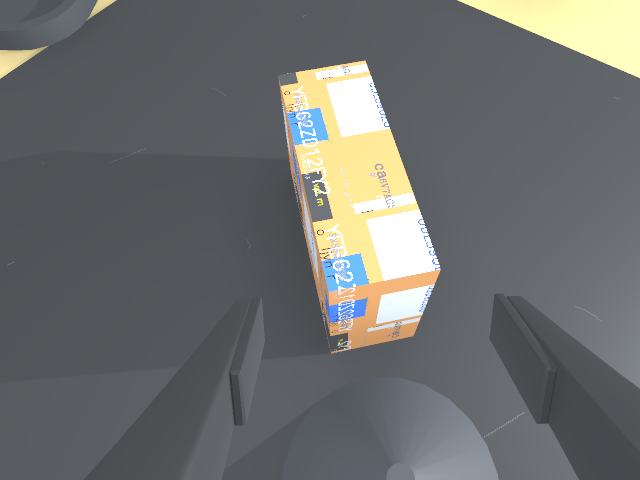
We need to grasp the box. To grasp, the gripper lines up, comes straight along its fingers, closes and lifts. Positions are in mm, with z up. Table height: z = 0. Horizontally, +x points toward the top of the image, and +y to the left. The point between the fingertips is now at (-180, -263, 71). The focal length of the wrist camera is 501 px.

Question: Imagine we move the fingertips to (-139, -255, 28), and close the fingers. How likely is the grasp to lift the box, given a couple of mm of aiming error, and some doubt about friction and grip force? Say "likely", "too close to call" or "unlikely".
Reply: too close to call
